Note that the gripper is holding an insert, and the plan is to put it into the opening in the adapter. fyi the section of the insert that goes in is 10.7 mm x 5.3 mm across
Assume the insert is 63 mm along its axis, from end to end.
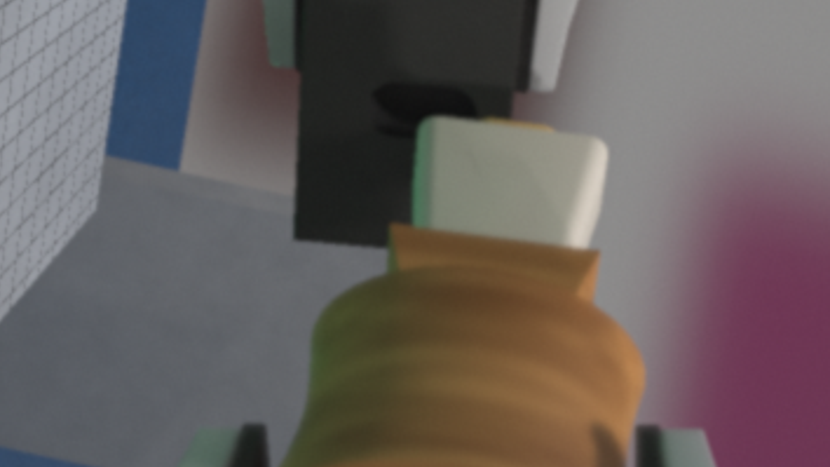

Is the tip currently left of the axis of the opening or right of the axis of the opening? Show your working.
Tip at x=514, y=142, opening at x=421, y=112
Gap along the axis ≈ 4.2 mm
Pushed straight in, it lands at x=515, y=125
Its miss has a component of 94.3 px right
Scale that way ≈ 9.05 px/mm
Offset = 94.3 / 9.05 = 10.4 mm
=> right
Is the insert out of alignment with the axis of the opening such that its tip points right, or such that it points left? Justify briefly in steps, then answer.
Tip at x=514, y=142
50 mm back along its center line: x=462, y=445
If it were straight, that would be at x=500, y=455
The difference has a component of 38.7 px left
At about 13.54 px/mm, that's 38.7 / 13.54 = 2.9 mm
Its tail end leans asin(2.9 / 50) = 3° that way, so its tip points right
=> right
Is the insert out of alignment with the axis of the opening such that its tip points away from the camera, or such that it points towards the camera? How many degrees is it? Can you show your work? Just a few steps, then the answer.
If it were straight, the insert would be seen about 27° from end-on
It's seen about 27° from end-on
Its tail end leans 27 - 27 = 0°
=> 0 deg
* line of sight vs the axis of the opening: 26 deg
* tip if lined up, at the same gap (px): x=418, y=129
